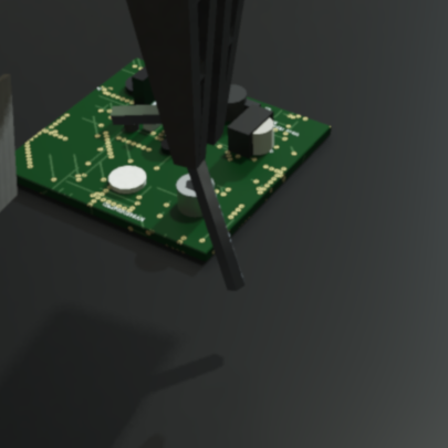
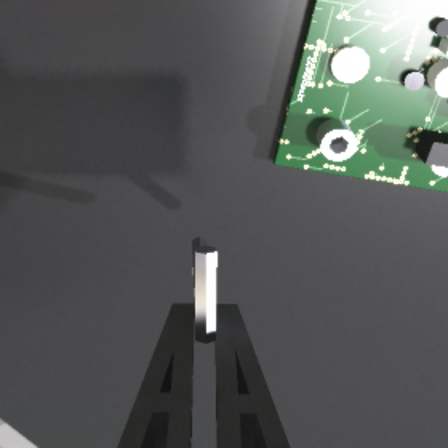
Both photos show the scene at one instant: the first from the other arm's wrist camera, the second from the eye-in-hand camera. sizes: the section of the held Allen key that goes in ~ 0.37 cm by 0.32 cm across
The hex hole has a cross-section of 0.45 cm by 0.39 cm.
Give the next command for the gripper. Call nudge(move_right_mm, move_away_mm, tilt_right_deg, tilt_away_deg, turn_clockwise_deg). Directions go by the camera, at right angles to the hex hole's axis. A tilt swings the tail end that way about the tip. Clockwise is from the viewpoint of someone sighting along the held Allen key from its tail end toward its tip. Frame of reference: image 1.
nudge(-7.0, 36.4, 14, -9, 10)
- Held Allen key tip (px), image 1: [236, 285]
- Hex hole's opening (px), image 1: [195, 184]
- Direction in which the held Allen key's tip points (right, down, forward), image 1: [0.23, 0.86, 0.45]
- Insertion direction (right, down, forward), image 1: [-0.03, 0.81, 0.58]
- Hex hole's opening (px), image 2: [338, 145]
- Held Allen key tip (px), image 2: [199, 243]
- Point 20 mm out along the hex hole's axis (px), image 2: [363, 195]
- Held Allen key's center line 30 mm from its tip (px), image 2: [204, 308]
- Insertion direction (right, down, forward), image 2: [0.02, -0.40, 0.92]
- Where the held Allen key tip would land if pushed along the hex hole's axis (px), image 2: [199, 229]
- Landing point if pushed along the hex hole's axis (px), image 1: [236, 307]
